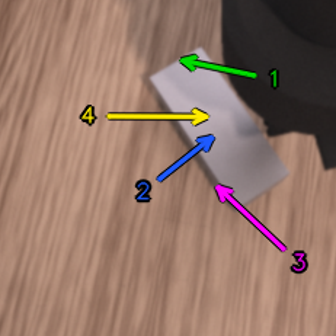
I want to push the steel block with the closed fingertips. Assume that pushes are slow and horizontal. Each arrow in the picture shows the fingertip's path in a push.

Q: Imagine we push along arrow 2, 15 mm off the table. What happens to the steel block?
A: It slides along with almost no turn.
